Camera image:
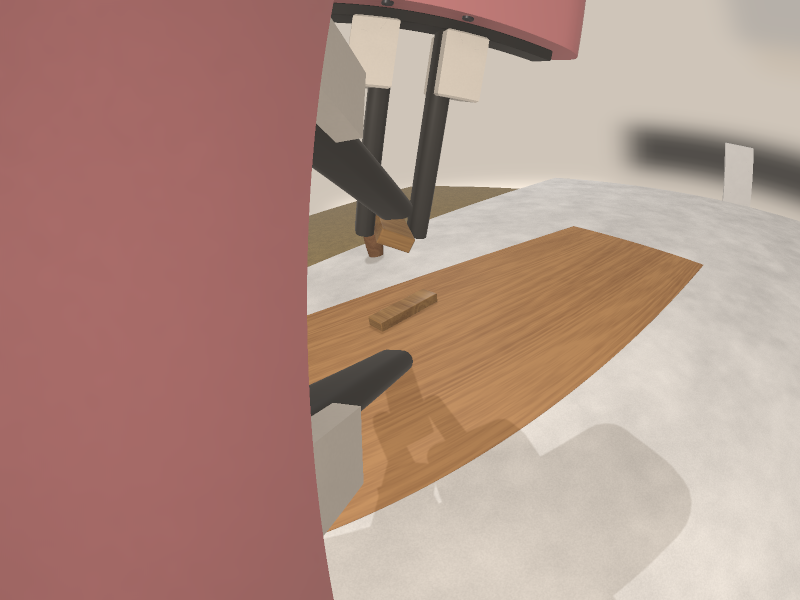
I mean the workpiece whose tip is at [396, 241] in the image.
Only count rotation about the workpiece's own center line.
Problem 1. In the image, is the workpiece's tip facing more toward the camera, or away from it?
Toward
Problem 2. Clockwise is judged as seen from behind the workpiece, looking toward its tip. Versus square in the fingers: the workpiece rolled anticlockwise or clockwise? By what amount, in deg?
Anticlockwise, 17°
